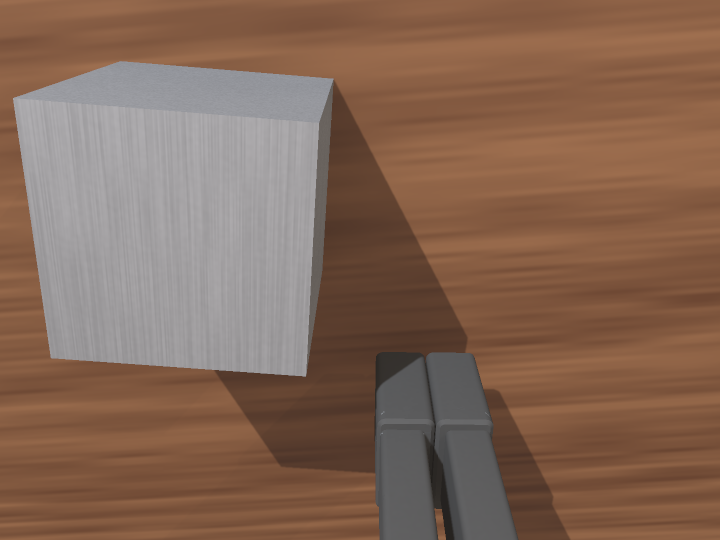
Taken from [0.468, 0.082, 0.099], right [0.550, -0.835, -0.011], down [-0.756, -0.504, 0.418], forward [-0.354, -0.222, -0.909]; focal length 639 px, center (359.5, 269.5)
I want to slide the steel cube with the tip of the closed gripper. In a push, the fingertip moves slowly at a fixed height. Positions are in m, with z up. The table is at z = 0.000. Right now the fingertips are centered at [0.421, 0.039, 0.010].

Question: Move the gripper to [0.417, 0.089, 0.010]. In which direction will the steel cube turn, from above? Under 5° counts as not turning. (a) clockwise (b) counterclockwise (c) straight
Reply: a
